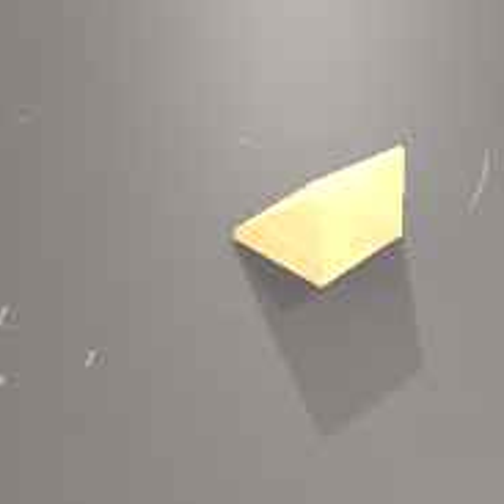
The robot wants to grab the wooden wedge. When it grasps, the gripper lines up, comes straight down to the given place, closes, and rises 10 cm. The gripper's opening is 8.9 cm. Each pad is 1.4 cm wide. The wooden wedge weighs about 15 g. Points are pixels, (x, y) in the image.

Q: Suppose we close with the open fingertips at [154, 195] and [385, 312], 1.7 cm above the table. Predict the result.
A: The fingers miss it, and close on air.
